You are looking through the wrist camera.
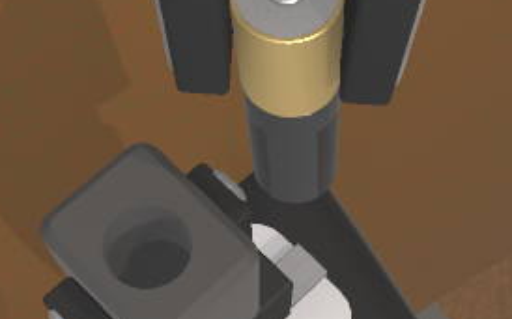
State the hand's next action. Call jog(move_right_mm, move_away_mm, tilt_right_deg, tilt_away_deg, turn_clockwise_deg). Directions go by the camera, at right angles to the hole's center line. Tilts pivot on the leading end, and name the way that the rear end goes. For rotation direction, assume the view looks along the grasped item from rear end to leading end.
jog(-26.6, -9.4, 3, -2, 0)

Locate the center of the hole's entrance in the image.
[147, 246]

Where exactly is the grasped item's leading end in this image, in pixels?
[295, 165]

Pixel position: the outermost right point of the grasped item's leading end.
[336, 160]

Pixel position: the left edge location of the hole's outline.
[101, 251]

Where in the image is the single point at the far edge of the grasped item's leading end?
[290, 128]

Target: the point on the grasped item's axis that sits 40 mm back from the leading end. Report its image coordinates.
[288, 36]

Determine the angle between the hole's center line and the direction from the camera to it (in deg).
19.5°

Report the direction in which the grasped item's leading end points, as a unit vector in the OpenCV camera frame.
[-0.05, 0.32, 0.95]

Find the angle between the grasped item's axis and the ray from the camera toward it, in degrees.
25.2°

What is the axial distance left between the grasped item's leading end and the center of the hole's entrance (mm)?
6.9 mm

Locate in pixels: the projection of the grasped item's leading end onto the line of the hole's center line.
[142, 233]

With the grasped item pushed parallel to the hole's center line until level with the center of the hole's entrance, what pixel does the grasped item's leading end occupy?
[294, 181]
